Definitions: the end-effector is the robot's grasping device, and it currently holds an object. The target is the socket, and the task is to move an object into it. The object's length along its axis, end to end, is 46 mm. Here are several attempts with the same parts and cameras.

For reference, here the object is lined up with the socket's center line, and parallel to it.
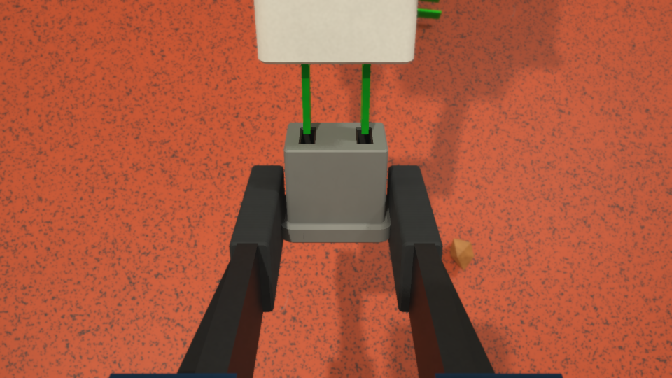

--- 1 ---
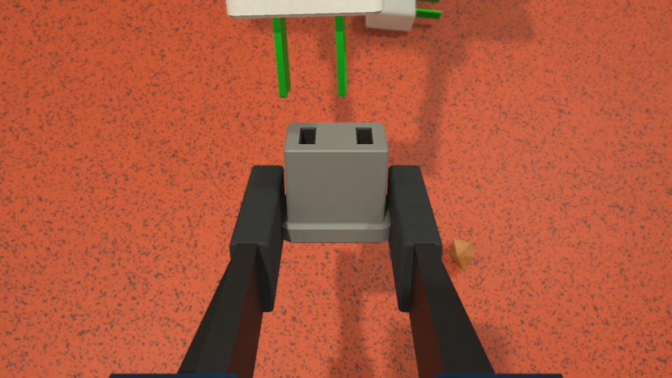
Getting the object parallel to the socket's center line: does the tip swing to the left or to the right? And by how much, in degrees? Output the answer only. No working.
2.3° left
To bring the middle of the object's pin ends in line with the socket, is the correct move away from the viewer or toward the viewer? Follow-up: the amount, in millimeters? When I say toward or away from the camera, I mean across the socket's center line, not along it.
2.1 mm toward
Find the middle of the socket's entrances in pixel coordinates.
[335, 135]

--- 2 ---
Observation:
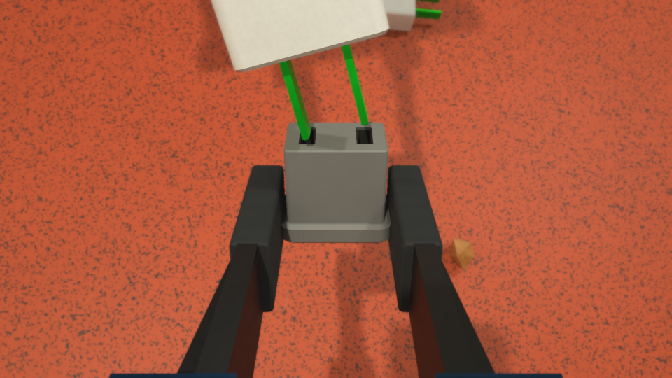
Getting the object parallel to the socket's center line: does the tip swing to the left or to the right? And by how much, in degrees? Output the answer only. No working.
14.9° left
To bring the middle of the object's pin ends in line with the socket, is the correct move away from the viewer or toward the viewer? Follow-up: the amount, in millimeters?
5.2 mm away
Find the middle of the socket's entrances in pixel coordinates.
[335, 135]

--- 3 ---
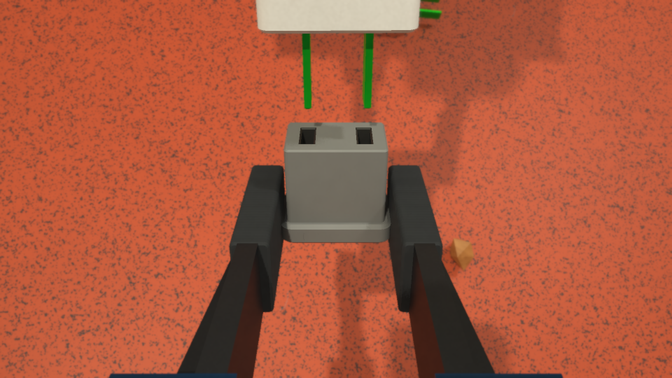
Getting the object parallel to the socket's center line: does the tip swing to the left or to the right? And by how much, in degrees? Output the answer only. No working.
0.0°
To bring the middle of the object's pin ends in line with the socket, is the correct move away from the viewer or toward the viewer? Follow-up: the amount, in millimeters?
0.2 mm away
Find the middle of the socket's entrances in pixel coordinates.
[335, 135]

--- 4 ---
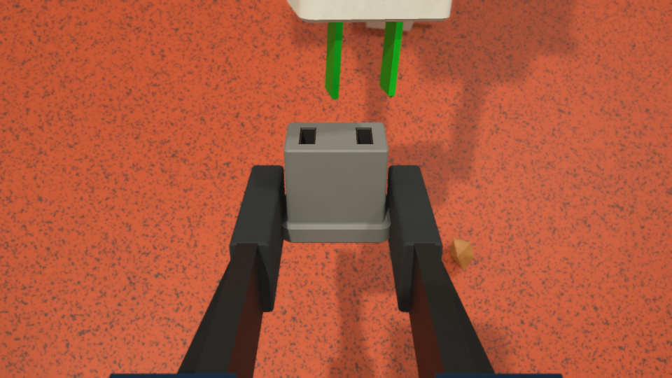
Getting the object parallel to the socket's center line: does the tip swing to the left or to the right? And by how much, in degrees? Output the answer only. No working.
3.2° right
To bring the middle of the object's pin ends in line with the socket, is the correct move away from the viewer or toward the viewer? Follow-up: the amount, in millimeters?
2.4 mm toward
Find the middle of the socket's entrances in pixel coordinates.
[335, 135]

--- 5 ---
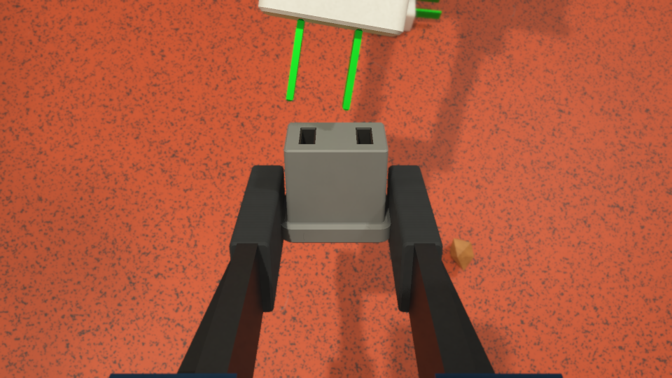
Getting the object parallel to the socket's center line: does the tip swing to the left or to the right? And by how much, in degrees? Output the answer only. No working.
9.7° right
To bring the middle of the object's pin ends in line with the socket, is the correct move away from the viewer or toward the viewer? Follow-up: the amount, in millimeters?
4.7 mm toward
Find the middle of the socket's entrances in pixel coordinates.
[335, 135]
